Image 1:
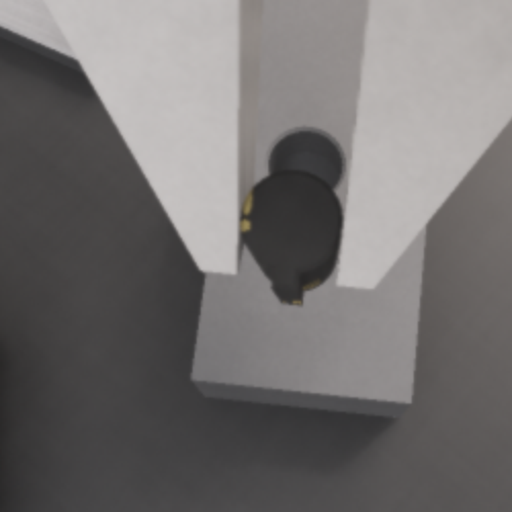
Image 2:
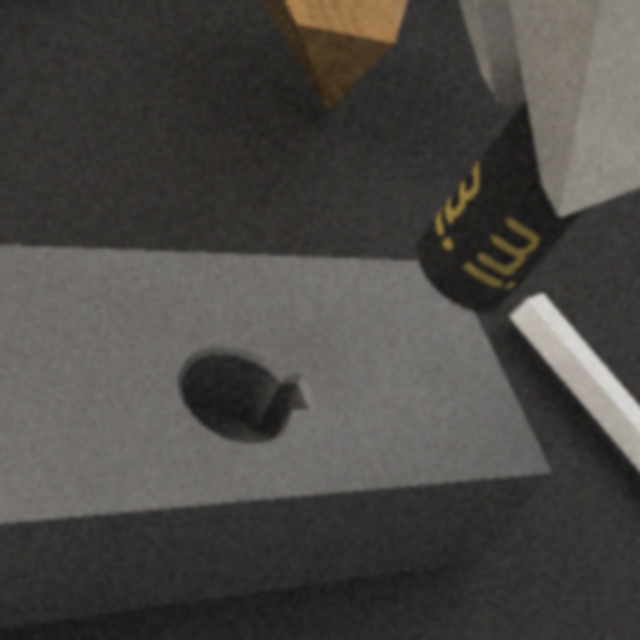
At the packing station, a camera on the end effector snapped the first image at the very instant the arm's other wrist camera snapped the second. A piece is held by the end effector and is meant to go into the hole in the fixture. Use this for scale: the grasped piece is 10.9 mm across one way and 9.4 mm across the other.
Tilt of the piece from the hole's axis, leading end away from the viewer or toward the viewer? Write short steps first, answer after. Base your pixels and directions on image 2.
Leading end at (457, 275)
10 mm back along its center line: (521, 198)
If it were straight, that would be at (507, 196)
The difference has a component of 7.6 px away from the viewer
At about 6.67 px/mm, that's 7.6 / 6.67 = 1.1 mm
Its top leans asin(1.1 / 10) = 6° that way, so its leading end points toward the viewer
=> toward
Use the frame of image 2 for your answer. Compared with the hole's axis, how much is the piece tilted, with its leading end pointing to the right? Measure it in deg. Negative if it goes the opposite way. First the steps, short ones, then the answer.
Leading end at (457, 275)
10 mm back along its center line: (521, 198)
If it were straight, that would be at (507, 196)
The difference has a component of 13.5 px to the right
At about 11.86 px/mm, that's 13.5 / 11.86 = 1.1 mm
Its top leans asin(1.1 / 10) = 6° that way, so its leading end points to the left
=> -6
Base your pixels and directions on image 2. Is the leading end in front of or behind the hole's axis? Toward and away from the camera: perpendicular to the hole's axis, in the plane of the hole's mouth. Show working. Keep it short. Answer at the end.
Image 2: leading end at (457, 275), hole at (239, 394)
Image 1: leading end at (298, 252), hole at (305, 164)
Let g be the gap along the axis, d the offset away from image 2's camera, and s the offset to the right in image 2
s ≈ 11.6 mm
In image 2 it looks 18.5 mm out along the axis: 0.68 g + 0.73 d - 0.05 s = 18.5
In image 1 it looks -10.2 mm out along the axis: 0.34 g - 0.71 d - 0.62 s = -10.2
Solving: g = 15.5 mm, d = 11.7 mm
=> behind
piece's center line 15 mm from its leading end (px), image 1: (295, 237)
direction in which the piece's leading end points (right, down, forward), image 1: [0.00, 0.11, 0.99]
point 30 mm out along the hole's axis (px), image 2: (361, 148)
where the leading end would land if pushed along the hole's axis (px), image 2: (391, 380)
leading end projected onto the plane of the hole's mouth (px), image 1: (299, 282)
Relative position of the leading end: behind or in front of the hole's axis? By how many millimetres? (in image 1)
in front, 16.4 mm
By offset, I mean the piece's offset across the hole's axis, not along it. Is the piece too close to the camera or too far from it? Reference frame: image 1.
Too close
